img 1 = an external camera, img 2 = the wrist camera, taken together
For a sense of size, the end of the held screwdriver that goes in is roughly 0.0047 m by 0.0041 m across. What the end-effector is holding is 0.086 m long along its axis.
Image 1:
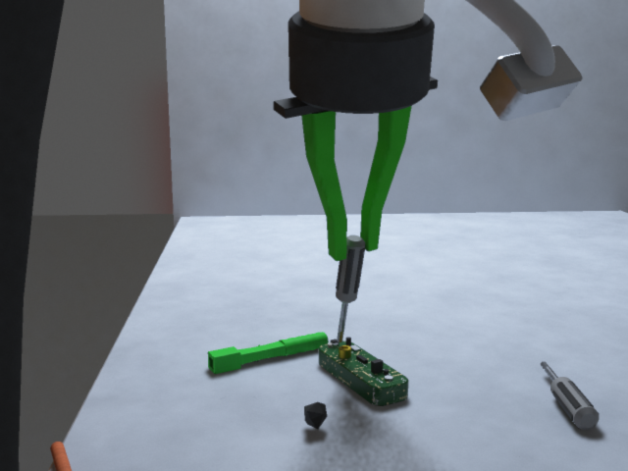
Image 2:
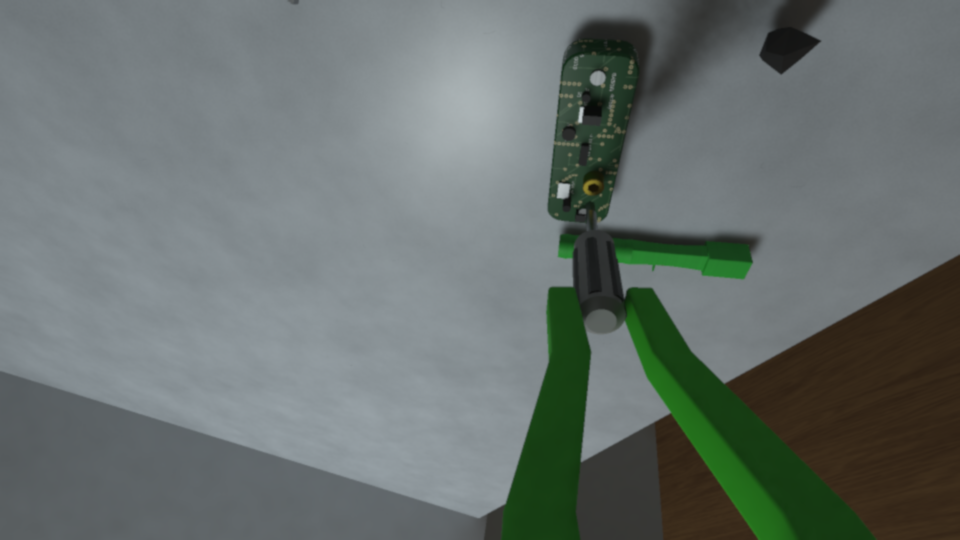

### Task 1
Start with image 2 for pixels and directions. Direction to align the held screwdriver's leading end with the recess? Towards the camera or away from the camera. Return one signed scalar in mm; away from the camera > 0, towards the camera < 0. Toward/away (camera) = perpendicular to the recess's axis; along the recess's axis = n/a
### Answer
-8
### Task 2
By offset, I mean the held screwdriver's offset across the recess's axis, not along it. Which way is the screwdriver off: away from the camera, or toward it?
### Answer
away
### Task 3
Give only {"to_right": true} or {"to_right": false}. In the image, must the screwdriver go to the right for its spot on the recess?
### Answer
{"to_right": true}
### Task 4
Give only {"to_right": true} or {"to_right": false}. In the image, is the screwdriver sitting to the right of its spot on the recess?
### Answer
{"to_right": false}
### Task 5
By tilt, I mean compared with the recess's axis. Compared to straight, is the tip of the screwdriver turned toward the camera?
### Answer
No
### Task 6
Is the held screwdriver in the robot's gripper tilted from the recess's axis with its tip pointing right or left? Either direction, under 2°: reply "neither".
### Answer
left
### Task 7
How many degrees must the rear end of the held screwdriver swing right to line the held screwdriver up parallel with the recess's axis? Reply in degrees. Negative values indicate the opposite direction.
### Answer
-3
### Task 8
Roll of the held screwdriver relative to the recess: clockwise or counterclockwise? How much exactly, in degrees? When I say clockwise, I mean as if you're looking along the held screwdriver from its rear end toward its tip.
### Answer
Unclear from this view: probably between 8° counterclockwise and 36° counterclockwise. I'd look again from closer, or from another side.
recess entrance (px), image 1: [345, 347]
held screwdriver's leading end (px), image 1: [339, 341]
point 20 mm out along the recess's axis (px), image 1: [345, 321]
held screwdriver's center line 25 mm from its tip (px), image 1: [343, 312]
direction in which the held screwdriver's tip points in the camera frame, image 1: [-0.10, 0.89, 0.45]
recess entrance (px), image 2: [593, 188]
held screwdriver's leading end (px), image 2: [590, 205]
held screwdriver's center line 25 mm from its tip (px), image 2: [592, 230]
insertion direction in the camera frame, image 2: [0.17, -0.73, 0.66]
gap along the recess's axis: 2 mm
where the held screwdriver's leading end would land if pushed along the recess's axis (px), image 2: [590, 202]
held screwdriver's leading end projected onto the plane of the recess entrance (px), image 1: [339, 343]
